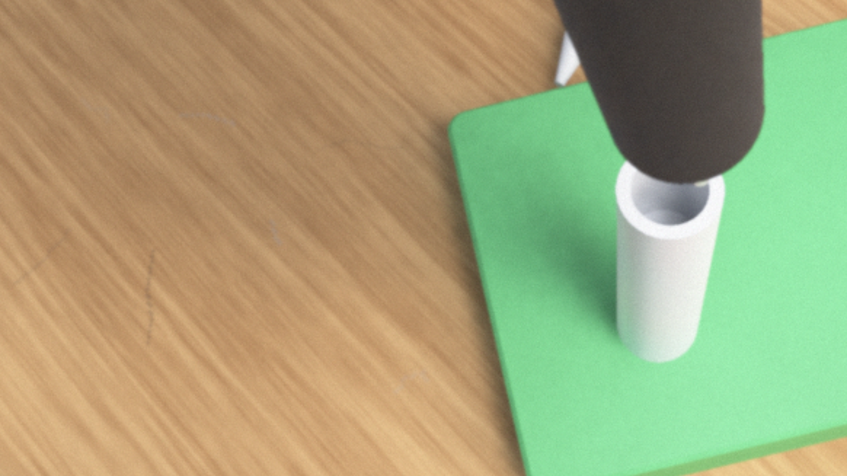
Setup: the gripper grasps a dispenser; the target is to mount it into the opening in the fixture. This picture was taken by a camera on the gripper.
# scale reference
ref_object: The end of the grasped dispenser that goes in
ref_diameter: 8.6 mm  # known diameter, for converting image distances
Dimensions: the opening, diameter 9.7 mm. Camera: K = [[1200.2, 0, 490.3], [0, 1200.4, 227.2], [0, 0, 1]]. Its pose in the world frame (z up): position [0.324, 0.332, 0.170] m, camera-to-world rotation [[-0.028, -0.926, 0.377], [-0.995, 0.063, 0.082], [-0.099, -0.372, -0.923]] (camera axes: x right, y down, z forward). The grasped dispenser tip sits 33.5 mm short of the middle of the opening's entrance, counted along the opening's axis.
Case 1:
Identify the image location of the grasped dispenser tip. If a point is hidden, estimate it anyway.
(699, 177)
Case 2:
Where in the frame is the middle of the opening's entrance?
(670, 189)
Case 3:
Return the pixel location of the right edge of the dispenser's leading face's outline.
(709, 177)
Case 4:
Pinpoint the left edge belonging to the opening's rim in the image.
(630, 184)
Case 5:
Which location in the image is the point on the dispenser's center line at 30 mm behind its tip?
(673, 56)
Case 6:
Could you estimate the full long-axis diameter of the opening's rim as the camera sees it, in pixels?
80 px
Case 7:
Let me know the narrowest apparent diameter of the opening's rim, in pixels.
72 px
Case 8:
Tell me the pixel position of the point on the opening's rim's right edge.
(710, 193)
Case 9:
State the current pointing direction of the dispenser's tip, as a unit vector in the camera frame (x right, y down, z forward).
[0.23, 0.23, 0.95]
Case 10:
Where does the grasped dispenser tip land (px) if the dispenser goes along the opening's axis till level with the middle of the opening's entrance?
(682, 294)
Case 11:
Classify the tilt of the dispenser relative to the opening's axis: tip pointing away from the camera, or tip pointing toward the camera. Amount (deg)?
Away, 9°
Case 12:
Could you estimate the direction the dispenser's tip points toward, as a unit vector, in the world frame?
[0.13, -0.13, -0.98]
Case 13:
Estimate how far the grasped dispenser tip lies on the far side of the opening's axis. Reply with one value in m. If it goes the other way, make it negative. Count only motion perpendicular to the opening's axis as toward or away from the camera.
-0.0132
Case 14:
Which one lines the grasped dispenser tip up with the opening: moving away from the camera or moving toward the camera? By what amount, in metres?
Away, 0.0132 m
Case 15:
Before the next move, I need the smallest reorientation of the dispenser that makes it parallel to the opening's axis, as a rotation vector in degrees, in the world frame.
[8, 8, 0]
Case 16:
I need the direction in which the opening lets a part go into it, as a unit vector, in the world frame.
[0.00, 0.00, -1.00]
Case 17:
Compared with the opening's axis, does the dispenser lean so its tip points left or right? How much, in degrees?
Right, 6°
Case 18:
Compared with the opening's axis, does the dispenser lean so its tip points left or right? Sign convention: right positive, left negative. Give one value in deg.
6
